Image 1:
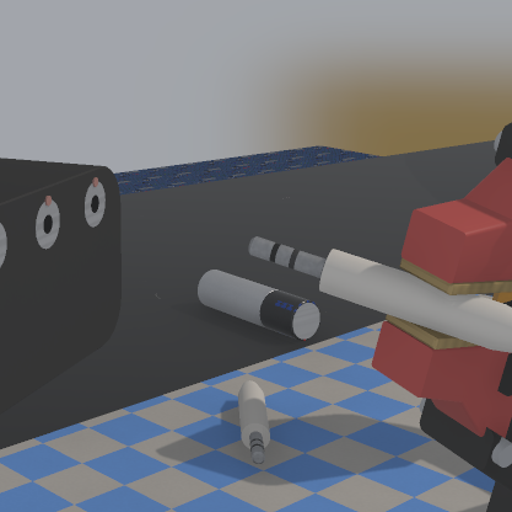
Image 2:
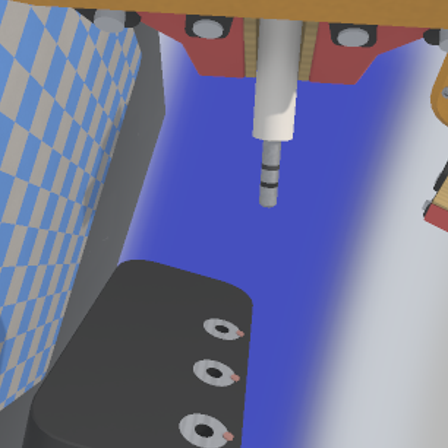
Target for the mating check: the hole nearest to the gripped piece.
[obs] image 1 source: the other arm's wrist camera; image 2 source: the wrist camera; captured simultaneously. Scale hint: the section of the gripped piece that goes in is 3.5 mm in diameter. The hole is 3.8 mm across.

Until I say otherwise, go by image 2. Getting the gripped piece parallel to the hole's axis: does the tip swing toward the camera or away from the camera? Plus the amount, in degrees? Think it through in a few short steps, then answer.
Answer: If it were straight, the gripped piece would be seen about 74° from end-on
It's seen about 72° from end-on
Its rear end leans 74 - 72 = 2° toward the camera, so its tip points away from the camera
Final answer: toward, 2°
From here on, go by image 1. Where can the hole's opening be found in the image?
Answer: (47, 224)
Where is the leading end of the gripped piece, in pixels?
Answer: (251, 244)
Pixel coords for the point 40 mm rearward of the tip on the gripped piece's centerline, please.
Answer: (482, 321)
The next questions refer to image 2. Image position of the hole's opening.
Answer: (214, 372)
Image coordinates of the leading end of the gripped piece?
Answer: (267, 205)
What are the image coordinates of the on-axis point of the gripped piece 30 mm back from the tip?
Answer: (278, 51)
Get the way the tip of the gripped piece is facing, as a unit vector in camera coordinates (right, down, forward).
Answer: [-0.05, 0.94, 0.33]
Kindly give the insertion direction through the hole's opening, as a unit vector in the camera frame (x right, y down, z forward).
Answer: [-0.27, 0.91, 0.32]
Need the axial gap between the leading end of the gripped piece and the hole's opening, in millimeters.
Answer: 41.0 mm
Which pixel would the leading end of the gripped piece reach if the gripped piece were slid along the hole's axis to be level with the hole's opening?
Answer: (214, 375)
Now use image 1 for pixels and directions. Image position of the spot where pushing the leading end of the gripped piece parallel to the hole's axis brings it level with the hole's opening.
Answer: (50, 222)
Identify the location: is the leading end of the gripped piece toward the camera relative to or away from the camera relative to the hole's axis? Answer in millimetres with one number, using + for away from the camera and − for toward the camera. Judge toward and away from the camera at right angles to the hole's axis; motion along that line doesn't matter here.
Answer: 1.2
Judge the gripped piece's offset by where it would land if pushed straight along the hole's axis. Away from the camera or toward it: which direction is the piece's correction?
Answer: Toward the camera.
